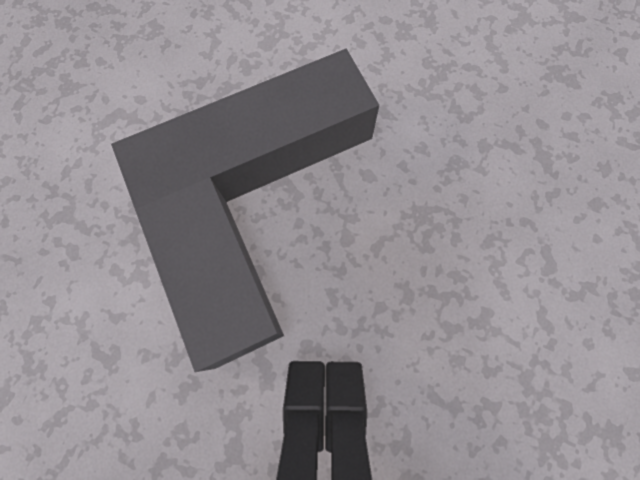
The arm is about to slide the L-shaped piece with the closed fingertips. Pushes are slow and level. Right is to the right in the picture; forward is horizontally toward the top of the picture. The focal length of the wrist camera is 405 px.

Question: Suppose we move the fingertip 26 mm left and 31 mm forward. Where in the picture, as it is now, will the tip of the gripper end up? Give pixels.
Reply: [234, 266]

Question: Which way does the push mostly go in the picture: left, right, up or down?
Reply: up

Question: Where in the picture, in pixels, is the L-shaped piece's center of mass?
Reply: [238, 189]

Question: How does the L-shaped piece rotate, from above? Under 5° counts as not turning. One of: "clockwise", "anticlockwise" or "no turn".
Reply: clockwise
